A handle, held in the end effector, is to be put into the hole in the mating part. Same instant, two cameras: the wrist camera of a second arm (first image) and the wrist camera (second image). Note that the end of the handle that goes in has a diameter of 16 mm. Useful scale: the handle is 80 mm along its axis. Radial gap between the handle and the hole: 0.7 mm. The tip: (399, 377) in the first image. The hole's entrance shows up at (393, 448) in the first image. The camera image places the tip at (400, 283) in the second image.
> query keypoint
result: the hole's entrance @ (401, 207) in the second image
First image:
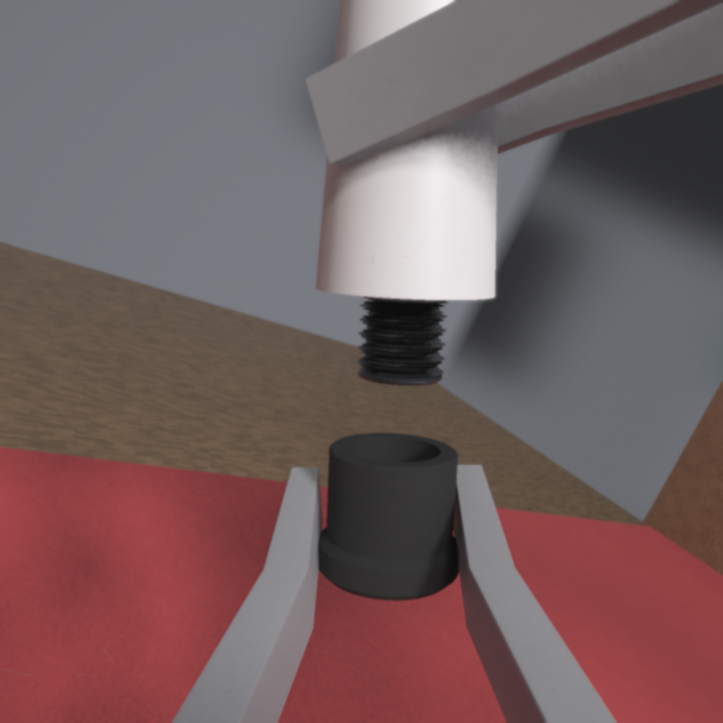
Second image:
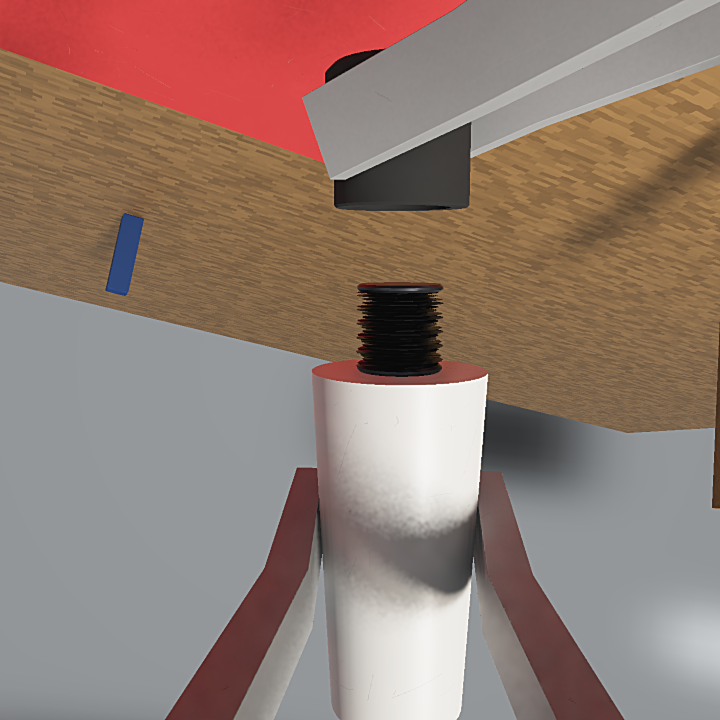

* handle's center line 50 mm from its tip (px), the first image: (414, 90)
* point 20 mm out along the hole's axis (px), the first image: (398, 341)
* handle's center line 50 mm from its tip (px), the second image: (397, 551)
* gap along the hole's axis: 13.3 mm
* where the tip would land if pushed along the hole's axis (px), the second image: (400, 207)
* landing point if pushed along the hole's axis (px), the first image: (396, 448)
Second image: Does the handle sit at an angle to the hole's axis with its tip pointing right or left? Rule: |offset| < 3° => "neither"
neither
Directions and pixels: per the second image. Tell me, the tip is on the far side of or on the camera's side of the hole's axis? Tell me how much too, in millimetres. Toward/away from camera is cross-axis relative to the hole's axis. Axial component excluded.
camera's side, 0.5 mm
